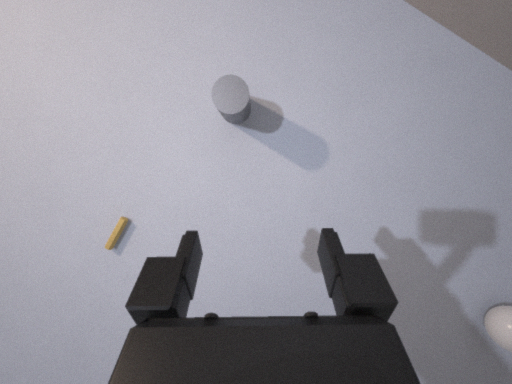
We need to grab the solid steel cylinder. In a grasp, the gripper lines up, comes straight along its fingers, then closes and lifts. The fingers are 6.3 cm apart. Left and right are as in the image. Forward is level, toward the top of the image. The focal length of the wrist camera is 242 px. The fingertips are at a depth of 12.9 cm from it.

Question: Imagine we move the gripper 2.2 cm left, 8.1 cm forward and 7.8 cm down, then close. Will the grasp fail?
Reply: Yes
